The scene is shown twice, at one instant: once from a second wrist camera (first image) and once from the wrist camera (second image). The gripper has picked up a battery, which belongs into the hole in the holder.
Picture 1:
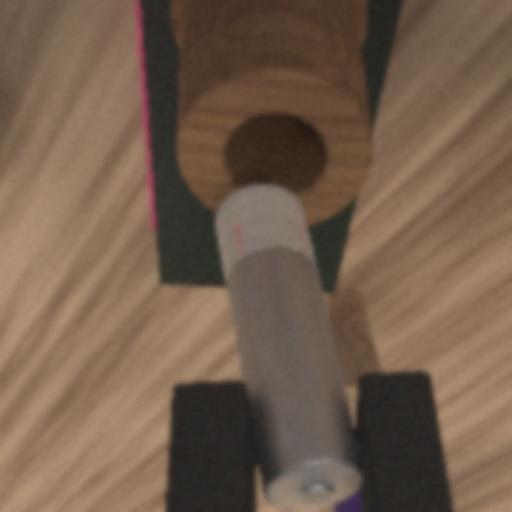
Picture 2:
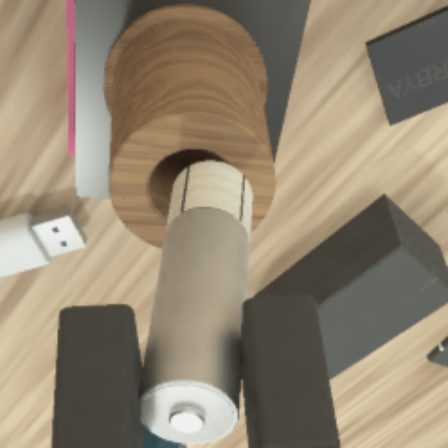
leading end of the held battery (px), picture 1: (259, 217)
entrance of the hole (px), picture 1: (276, 160)
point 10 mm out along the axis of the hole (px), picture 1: (278, 205)
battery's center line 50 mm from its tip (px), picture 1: (315, 488)
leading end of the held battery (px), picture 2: (212, 194)
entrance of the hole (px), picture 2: (193, 190)
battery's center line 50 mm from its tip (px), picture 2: (187, 415)
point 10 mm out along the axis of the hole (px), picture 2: (195, 223)
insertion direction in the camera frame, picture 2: [-0.07, -0.78, 0.62]
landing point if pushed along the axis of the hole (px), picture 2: (210, 168)
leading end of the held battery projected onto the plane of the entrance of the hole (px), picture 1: (258, 182)

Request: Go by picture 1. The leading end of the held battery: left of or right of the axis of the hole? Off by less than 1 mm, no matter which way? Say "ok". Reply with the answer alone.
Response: left

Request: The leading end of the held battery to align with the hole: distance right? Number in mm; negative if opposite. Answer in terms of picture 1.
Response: 3.1

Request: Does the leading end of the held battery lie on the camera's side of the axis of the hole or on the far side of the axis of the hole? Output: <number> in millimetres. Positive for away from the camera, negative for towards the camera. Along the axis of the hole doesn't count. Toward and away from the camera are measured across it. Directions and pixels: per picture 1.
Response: 4.6

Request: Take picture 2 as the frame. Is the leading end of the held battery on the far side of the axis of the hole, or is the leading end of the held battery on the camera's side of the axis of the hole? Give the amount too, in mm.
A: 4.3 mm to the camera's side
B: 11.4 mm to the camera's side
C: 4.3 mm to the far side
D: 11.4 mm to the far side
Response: A

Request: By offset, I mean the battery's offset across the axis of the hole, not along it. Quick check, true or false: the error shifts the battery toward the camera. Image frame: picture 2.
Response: True
